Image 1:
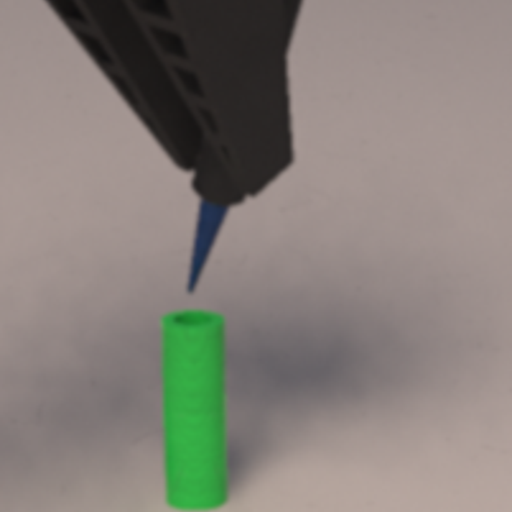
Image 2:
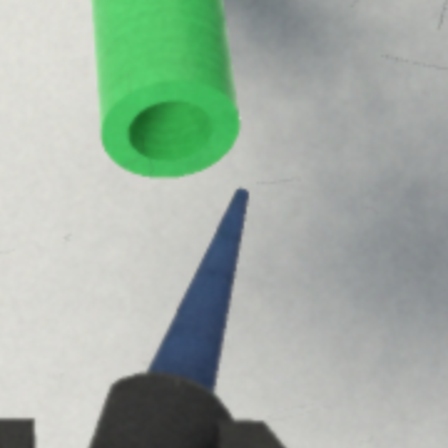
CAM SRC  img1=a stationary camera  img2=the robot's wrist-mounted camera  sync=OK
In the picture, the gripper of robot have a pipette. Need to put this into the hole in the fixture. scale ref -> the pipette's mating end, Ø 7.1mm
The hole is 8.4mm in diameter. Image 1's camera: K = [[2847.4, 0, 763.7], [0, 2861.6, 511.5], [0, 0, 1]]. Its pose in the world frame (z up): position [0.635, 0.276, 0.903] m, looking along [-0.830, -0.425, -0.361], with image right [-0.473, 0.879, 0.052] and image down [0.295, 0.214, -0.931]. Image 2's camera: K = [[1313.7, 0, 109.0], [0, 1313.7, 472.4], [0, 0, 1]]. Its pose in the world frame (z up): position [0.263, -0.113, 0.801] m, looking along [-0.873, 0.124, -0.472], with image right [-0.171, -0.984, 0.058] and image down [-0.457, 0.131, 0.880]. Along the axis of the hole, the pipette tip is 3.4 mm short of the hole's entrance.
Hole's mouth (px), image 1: (192, 319)
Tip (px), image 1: (189, 291)
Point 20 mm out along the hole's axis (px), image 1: (191, 230)
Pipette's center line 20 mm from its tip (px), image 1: (211, 215)
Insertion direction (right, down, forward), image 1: [-0.05, 0.93, 0.36]
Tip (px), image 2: (242, 193)
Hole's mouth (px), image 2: (170, 131)
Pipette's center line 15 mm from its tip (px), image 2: (203, 312)
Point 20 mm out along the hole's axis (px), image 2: (187, 298)
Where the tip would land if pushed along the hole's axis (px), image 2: (238, 166)
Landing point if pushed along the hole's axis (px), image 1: (190, 306)

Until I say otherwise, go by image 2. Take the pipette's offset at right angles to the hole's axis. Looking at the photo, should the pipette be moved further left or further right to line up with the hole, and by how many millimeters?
Further left, 6 mm

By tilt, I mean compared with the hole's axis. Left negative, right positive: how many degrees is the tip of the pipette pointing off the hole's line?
20°

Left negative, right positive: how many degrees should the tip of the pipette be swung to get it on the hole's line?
-20°

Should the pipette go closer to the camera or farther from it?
Closer

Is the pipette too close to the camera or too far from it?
Too far

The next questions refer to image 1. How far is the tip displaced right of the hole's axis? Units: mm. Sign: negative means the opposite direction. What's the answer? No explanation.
-1

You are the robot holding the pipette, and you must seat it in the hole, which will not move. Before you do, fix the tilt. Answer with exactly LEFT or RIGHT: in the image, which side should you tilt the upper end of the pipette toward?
LEFT

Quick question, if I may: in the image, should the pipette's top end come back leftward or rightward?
It should come back 14° leftward.
